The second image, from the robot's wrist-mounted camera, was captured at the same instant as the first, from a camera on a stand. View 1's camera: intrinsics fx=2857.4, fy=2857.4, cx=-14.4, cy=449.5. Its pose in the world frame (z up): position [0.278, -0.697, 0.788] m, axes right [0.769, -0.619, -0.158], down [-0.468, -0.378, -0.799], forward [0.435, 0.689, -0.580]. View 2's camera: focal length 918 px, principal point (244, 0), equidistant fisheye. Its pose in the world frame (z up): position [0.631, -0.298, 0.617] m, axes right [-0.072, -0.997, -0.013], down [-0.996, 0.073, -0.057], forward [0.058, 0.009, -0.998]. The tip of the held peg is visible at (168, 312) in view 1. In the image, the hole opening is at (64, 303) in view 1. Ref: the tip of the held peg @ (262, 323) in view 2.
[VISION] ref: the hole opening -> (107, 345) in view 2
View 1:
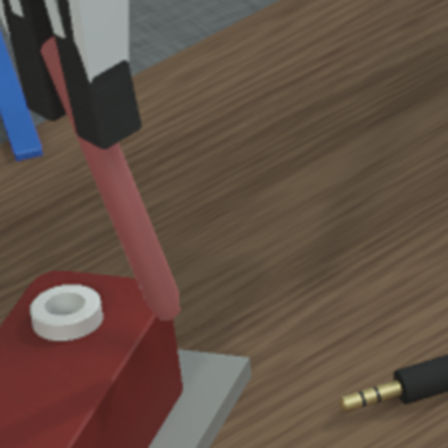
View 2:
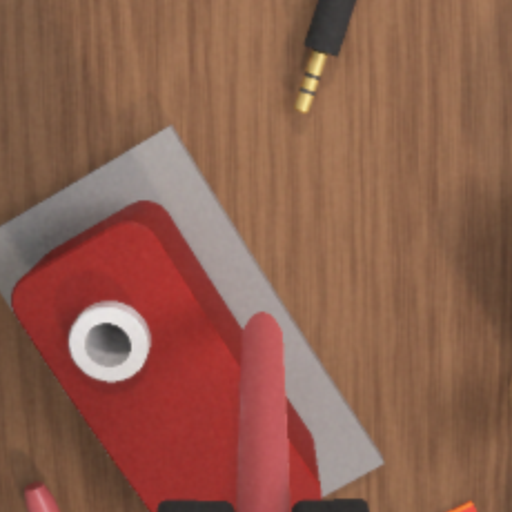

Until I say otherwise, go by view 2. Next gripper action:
Swing the held peg's tail end 3° left and 12° toward the camera, pivoting on its tip. Shift the held peg 26.6 mm left and 14.4 mm away from the camera. Then push it straight in.

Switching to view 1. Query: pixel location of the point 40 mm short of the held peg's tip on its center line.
(110, 170)

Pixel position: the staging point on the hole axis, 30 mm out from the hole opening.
(44, 186)

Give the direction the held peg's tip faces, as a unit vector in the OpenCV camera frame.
[0.33, 0.68, 0.65]

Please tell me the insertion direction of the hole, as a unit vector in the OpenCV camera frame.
[0.16, 0.80, 0.58]

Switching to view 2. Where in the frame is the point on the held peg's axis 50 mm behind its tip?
(263, 503)

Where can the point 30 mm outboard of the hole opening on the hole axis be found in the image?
(78, 401)

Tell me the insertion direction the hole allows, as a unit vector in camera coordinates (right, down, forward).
[0.01, 0.06, 1.00]

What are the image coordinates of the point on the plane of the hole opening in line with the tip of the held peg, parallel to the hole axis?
(261, 312)

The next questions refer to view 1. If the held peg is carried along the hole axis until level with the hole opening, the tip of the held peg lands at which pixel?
(172, 341)

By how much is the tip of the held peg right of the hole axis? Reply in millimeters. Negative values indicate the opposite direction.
+21.6

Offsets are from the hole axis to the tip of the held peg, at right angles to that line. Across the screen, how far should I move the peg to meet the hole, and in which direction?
21.6 mm to the left
